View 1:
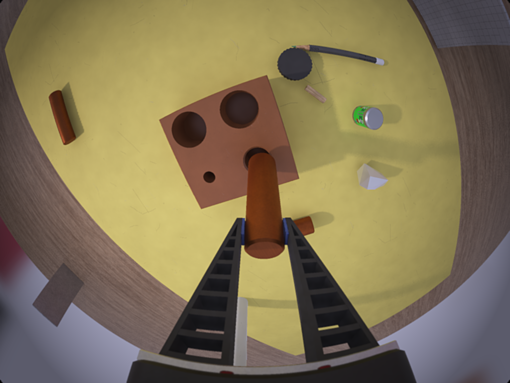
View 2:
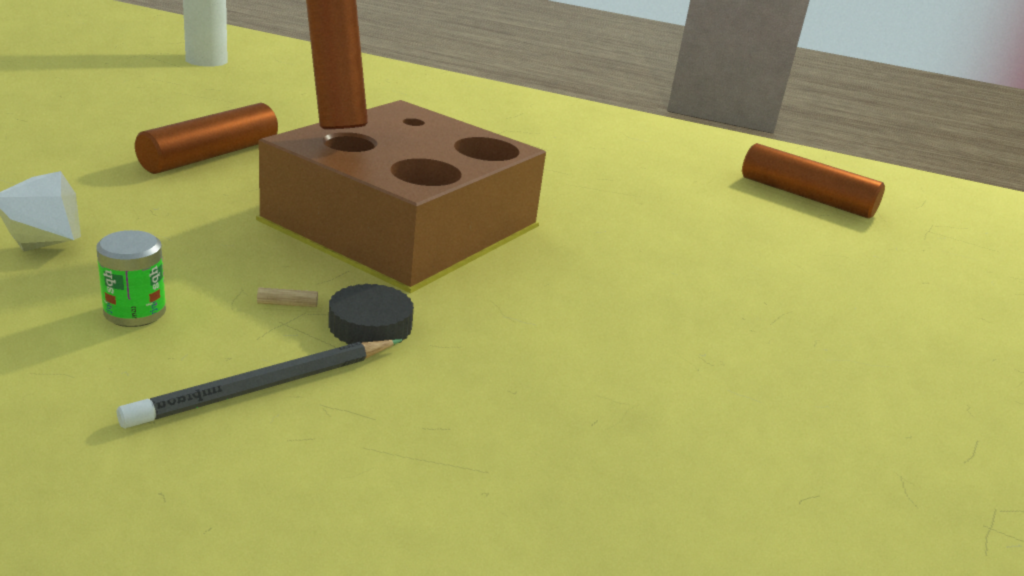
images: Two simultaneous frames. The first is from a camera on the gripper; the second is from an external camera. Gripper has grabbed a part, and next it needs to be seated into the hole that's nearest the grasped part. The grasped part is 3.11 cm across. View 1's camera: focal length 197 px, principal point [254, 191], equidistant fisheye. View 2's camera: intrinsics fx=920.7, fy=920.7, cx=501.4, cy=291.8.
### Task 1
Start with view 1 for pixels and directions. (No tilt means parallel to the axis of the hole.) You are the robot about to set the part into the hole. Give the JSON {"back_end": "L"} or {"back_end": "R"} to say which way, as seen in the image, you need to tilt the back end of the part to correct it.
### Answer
{"back_end": "R"}
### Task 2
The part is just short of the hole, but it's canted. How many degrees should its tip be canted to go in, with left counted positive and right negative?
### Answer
+2°
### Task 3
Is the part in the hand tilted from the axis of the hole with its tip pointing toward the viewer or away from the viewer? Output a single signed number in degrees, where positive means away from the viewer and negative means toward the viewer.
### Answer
-18
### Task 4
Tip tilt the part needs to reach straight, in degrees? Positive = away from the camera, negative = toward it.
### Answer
+18°
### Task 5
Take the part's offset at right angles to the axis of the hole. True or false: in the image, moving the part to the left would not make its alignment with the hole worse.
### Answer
True
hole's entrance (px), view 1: [257, 160]
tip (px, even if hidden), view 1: [262, 163]
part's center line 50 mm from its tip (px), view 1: [263, 193]
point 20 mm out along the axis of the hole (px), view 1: [258, 165]
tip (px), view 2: [344, 127]
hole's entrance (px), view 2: [350, 141]
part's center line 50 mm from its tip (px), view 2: [336, 47]
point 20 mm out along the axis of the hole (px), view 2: [351, 112]
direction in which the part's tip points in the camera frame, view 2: [0.06, 0.97, 0.25]
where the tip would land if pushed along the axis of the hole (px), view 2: [343, 142]
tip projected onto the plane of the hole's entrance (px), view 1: [261, 160]
